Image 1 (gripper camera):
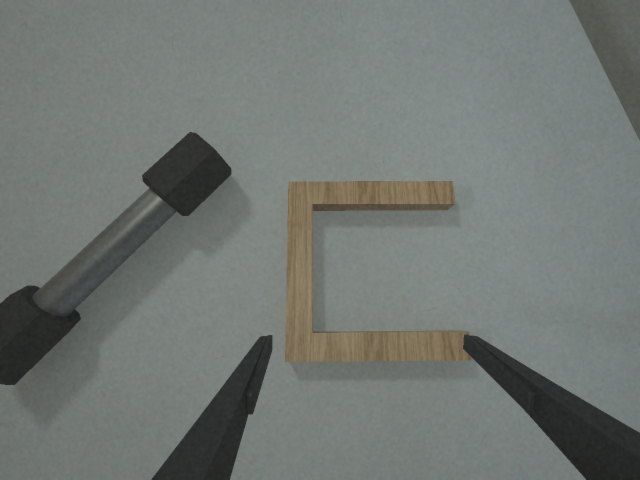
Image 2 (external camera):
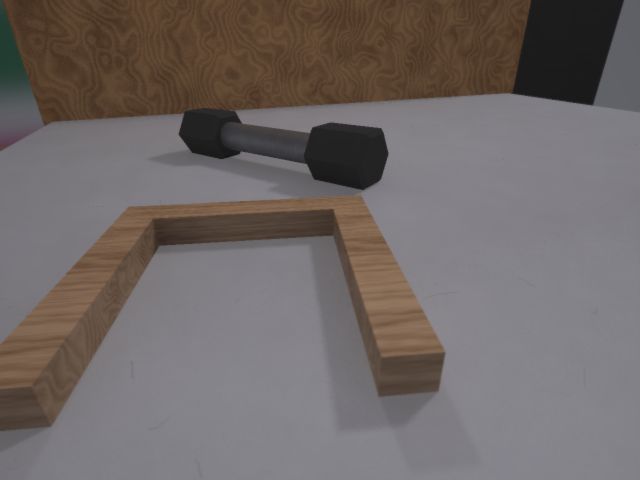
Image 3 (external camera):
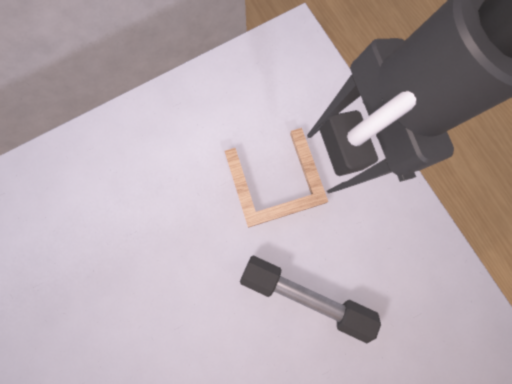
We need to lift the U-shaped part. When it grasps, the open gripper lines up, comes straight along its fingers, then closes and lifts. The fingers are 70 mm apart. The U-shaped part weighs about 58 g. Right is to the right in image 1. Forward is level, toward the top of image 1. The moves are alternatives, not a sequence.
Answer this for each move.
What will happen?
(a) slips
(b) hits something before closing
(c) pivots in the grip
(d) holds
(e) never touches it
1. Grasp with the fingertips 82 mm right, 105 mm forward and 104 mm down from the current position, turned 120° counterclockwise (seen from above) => a
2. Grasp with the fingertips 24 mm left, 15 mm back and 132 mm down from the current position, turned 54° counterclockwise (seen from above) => b
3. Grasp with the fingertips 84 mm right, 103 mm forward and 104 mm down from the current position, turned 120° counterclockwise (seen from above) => a
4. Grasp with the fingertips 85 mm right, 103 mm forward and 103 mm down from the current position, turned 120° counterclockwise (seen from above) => a
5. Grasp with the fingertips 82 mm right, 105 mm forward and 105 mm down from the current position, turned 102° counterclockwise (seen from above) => d
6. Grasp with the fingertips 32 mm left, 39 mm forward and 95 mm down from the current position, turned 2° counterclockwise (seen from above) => e
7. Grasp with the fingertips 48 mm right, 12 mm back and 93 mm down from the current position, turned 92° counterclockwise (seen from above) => e
